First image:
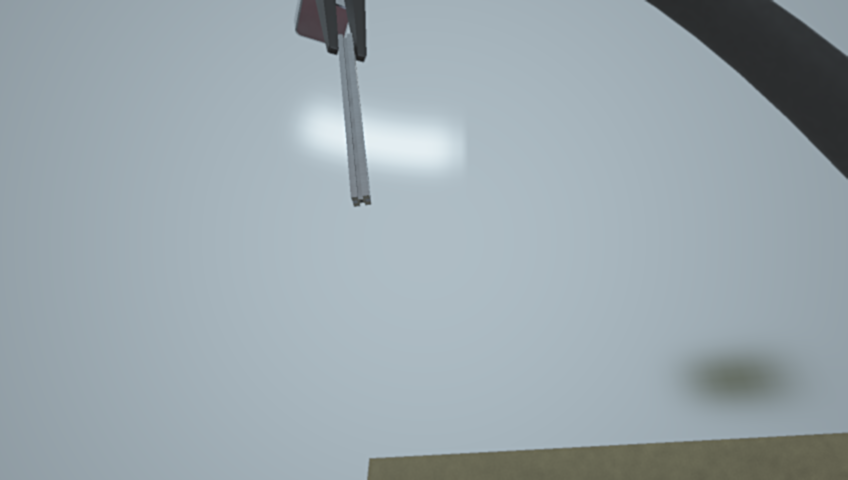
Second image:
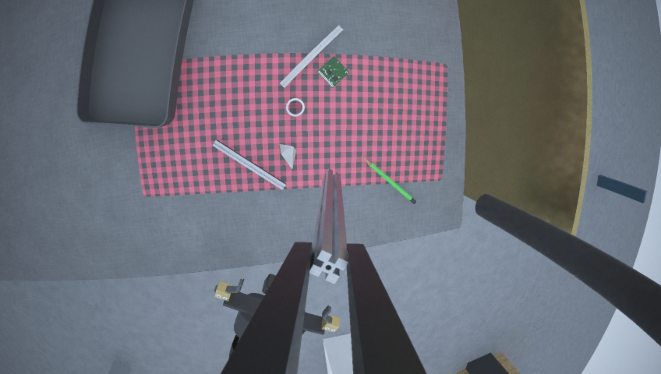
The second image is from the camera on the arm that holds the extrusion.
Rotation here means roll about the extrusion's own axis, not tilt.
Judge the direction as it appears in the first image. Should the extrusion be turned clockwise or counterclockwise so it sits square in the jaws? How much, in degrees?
clockwise, 26°
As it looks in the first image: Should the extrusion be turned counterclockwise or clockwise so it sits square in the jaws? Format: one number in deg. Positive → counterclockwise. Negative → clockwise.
-26
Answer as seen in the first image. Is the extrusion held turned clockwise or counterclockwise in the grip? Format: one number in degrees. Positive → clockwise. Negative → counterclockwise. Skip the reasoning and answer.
-26
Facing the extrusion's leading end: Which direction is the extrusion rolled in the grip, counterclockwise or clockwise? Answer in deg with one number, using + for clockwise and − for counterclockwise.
-26
